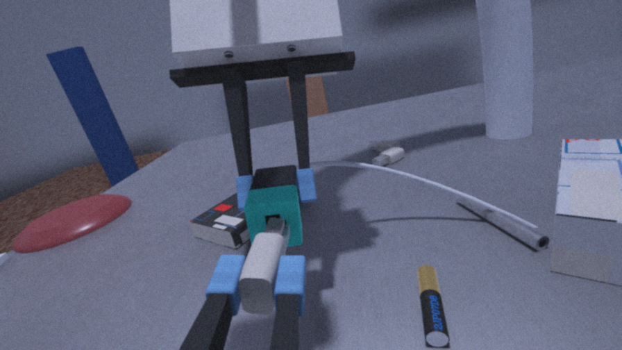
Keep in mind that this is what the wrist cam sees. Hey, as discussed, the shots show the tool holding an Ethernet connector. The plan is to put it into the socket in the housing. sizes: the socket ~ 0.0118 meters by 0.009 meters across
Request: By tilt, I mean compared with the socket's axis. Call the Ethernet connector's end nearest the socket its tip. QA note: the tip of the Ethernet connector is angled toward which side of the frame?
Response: Right
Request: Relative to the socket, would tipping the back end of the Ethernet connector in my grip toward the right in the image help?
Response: Yes
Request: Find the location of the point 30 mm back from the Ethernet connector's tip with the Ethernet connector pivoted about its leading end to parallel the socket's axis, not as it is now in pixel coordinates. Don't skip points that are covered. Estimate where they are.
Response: [274, 272]
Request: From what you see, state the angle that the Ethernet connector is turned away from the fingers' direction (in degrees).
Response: 4 degrees
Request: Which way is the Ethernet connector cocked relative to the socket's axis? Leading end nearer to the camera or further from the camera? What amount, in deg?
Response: Nearer, 5 degrees
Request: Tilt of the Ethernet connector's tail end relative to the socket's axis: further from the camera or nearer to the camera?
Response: Further
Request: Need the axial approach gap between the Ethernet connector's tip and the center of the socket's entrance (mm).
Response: 1 mm
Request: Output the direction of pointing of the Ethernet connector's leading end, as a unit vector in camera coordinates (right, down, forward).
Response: [0.06, -0.44, 0.90]
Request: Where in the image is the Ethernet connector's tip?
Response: [277, 228]
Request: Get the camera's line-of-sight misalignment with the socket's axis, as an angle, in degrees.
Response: 31 degrees
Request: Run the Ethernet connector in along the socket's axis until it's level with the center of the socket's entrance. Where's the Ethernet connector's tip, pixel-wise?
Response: [277, 227]
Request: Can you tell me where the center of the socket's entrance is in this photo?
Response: [274, 226]
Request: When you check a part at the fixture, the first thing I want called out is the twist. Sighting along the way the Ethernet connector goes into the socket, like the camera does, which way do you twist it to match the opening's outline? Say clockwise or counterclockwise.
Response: counterclockwise
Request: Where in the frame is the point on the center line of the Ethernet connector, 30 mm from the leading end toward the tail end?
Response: [262, 277]
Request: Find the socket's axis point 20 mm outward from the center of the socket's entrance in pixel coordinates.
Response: [271, 253]
